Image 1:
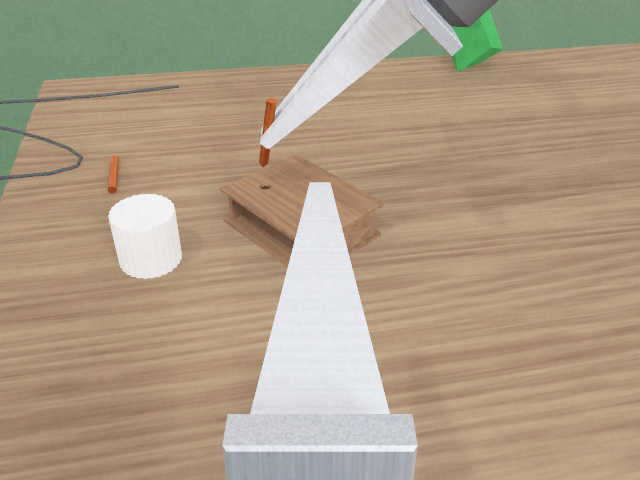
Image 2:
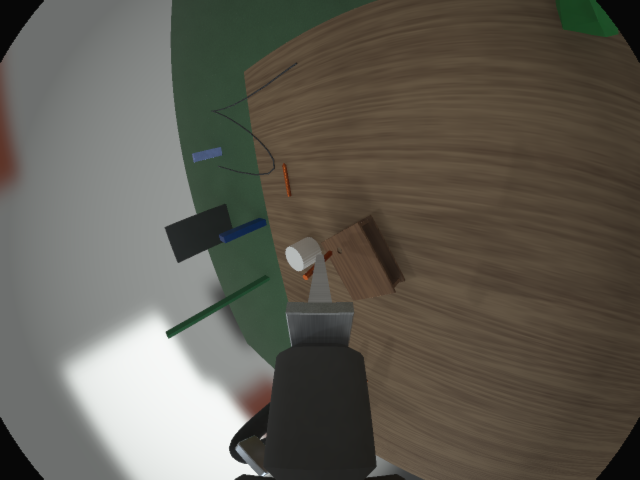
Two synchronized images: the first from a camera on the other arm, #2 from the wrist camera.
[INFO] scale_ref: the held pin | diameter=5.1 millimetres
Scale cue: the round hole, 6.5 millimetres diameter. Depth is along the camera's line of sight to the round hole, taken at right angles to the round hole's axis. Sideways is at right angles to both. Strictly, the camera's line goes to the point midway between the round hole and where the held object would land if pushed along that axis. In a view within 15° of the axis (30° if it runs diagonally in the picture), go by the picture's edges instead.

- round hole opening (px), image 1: [265, 186]
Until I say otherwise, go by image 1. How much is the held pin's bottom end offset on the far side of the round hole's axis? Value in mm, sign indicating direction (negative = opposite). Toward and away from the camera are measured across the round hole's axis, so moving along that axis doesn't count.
3.7
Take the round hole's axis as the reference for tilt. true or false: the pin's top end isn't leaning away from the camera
true
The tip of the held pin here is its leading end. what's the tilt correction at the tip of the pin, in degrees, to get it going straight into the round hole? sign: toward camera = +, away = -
+4.8°
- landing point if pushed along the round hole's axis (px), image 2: [338, 246]
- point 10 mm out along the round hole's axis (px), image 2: [332, 255]
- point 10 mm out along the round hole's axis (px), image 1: [264, 170]
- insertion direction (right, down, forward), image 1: [-0.02, 0.79, 0.61]
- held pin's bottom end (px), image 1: [263, 166]
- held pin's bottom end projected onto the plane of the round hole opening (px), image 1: [263, 182]
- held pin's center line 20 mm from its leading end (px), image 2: [319, 263]
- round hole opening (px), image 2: [339, 250]
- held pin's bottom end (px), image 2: [331, 251]
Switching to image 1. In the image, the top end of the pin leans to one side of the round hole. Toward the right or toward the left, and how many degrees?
Toward the right, 8.2°
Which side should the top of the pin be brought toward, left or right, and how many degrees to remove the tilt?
Left, 8.2°
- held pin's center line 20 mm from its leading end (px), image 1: [267, 135]
